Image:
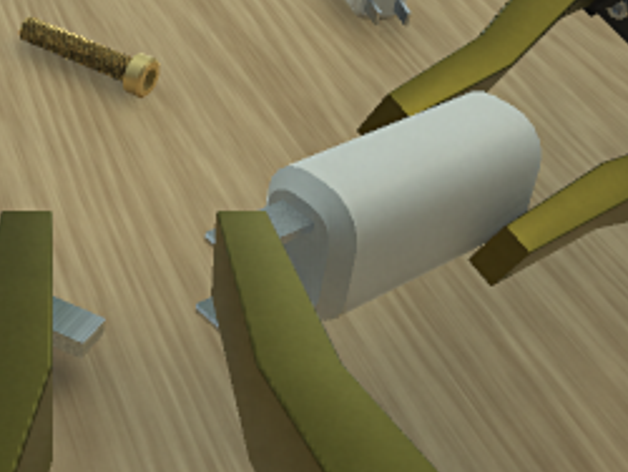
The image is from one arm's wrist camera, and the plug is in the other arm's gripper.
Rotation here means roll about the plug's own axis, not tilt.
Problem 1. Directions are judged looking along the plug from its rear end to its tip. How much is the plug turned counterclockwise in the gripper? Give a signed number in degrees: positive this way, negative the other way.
-25
